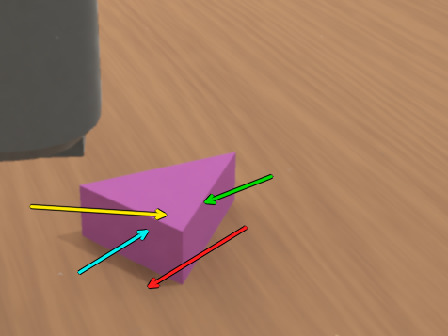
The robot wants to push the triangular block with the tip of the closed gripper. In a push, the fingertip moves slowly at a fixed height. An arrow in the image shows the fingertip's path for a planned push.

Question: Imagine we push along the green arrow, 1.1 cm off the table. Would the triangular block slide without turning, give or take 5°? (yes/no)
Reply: no
